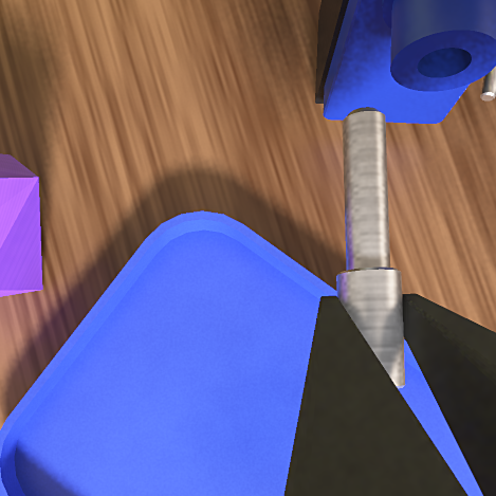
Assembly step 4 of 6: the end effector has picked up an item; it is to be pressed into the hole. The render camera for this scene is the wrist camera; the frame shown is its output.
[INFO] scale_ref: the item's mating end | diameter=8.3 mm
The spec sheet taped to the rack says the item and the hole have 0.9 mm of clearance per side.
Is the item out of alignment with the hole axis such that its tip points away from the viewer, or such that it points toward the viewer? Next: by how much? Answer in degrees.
5° toward
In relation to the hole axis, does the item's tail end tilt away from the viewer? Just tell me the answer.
yes
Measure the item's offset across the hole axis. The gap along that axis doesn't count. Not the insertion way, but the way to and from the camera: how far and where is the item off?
5 mm too close to the camera
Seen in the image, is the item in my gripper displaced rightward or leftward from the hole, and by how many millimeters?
Leftward, 15 mm
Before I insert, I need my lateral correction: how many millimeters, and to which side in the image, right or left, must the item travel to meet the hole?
15 mm, right
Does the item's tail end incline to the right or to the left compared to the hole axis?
right
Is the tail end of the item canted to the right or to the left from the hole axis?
right
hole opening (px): [444, 63]
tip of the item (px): [363, 113]
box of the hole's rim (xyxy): [417, 47, 471, 77]
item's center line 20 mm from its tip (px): [366, 214]
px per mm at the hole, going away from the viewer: 3.0
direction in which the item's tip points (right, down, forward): [-0.02, -1.00, 0.04]
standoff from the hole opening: 12 mm
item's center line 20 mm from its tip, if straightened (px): [360, 212]
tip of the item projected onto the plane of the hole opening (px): [365, 57]
